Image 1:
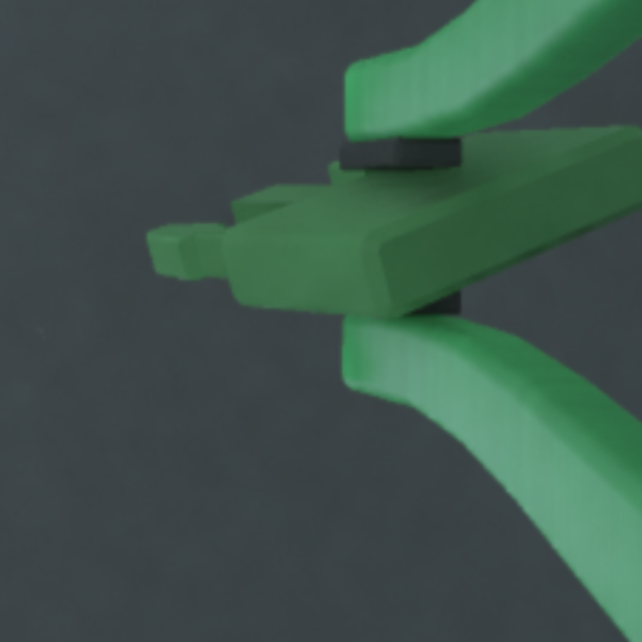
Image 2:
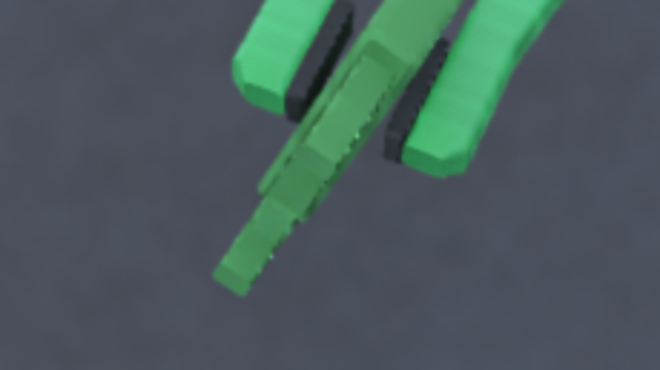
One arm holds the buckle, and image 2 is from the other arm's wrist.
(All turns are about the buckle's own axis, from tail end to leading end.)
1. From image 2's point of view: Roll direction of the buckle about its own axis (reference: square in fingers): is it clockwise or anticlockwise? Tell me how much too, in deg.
18° clockwise
